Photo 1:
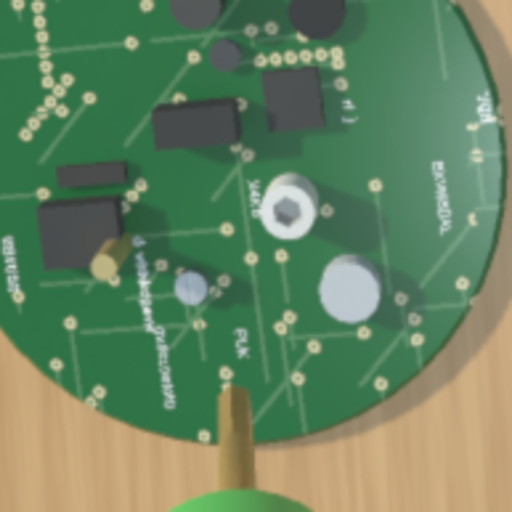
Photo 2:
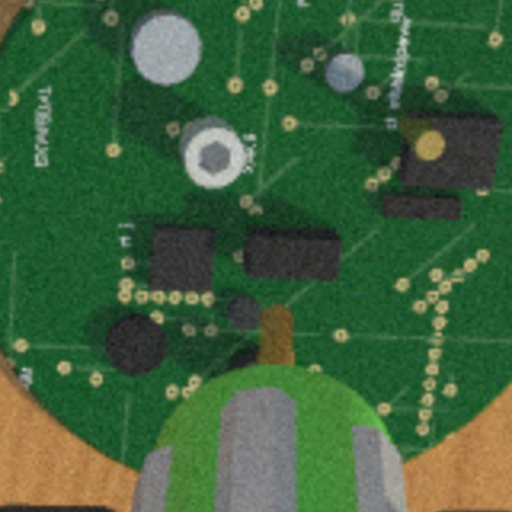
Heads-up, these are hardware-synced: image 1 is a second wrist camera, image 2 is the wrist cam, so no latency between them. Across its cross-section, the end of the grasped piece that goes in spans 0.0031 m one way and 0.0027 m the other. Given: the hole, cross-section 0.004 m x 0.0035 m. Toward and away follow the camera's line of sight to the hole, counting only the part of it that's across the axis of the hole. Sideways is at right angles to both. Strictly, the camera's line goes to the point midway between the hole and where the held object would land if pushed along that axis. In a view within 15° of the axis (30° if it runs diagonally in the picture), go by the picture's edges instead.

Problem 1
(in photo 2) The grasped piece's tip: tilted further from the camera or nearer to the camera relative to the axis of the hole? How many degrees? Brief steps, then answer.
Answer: Tip at x=276, y=318
30 mm back along its center line: x=274, y=451
If it were straight, that would be at x=343, y=454
The difference has a component of 32.0 px nearer to the camera
At about 11.63 px/mm, that's 32.0 / 11.63 = 2.8 mm
Its tail end leans asin(2.8 / 30) = 5° that way, so its tip points further from the camera
Answer: 5° further

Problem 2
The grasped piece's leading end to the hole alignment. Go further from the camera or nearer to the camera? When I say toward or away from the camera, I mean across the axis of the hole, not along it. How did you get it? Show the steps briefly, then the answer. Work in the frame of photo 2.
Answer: Photo 2: tip at x=276, y=318, hole at x=214, y=158
Photo 1: tip at x=234, y=400, hole at x=287, y=212
Let g be the gap along the axis, d the offset away from photo 2's camera, and s the offset to the right in photo 2
s ≈ -1.7 mm
In photo 2 it looks 15.0 mm out along the axis: 0.31 g + 0.95 d + 0.01 s = 15.0
In photo 1 it looks 17.0 mm out along the axis: 0.34 g - 0.46 d + 0.82 s = 17.0
Solving: g = 52.4 mm, d = -1.3 mm
Answer: Further

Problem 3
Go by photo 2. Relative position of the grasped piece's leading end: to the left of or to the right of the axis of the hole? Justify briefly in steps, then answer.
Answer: Tip at x=276, y=318, hole at x=214, y=158
Gap along the axis ≈ 52.2 mm
Pushed straight in, it lands at x=196, y=156
Its miss has a component of 15.7 px to the left
Scale that way ≈ 9.01 px/mm
Offset = 15.7 / 9.01 = 1.7 mm
Answer: Left

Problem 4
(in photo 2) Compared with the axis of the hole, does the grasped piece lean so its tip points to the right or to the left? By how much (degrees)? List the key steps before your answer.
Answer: Tip at x=276, y=318
30 mm back along its center line: x=274, y=451
If it were straight, that would be at x=343, y=454
The difference has a component of 60.0 px to the left
At about 13.08 px/mm, that's 60.0 / 13.08 = 4.6 mm
Its tail end leans asin(4.6 / 30) = 9° that way, so its tip points to the right
Answer: 9° right

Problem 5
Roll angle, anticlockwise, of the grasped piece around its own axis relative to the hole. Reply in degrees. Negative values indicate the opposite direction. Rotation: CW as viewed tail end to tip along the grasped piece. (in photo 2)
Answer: 5

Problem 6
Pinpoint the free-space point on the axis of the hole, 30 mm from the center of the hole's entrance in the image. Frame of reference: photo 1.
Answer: x=249, y=305

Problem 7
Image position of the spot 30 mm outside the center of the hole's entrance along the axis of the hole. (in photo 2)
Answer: x=258, y=242

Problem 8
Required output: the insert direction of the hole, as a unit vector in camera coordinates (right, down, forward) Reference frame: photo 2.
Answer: [-0.11, -0.48, 0.87]

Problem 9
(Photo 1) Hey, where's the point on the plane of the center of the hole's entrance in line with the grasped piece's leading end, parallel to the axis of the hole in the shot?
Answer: x=304, y=211
